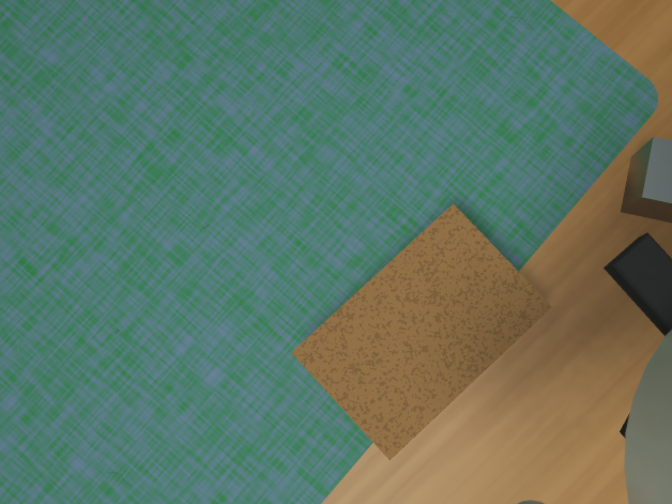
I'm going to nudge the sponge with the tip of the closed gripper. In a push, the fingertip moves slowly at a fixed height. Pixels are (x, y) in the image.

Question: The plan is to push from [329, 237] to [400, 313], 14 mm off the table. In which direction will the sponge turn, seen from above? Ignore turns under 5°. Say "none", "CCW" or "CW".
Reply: none
